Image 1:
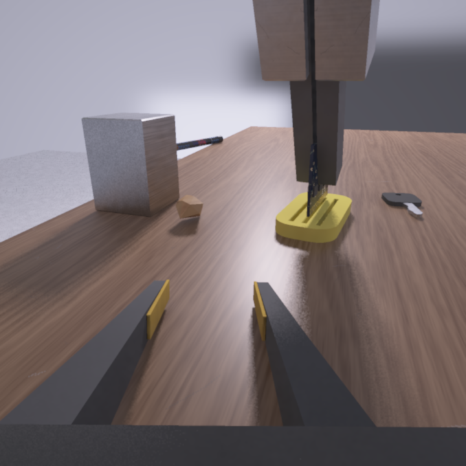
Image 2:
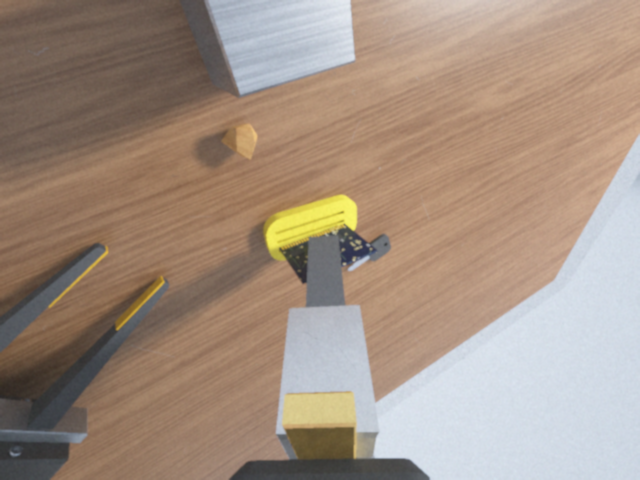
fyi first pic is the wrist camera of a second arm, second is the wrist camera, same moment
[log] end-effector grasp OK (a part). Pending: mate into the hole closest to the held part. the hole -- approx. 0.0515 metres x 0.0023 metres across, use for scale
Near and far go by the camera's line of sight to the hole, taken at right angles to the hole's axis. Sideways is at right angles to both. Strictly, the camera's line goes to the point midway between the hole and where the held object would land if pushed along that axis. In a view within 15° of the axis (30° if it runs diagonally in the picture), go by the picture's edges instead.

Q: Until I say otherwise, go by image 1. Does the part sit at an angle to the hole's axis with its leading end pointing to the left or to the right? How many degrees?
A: right, 1°
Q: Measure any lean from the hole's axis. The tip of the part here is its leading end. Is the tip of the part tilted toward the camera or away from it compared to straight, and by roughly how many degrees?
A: Toward the camera, 2°
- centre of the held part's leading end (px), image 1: (317, 204)
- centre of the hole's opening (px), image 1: (315, 209)
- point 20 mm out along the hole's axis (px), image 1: (318, 176)
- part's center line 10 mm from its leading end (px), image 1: (319, 188)
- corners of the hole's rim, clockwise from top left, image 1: (323, 197), (326, 197), (306, 223), (302, 222)
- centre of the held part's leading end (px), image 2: (313, 235)
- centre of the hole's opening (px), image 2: (312, 231)
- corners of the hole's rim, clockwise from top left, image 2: (276, 241), (344, 219), (344, 222), (277, 244)
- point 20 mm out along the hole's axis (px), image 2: (325, 246)
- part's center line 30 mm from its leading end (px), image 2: (335, 259)
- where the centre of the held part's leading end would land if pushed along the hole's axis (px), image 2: (311, 233)
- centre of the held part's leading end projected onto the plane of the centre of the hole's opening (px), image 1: (317, 209)
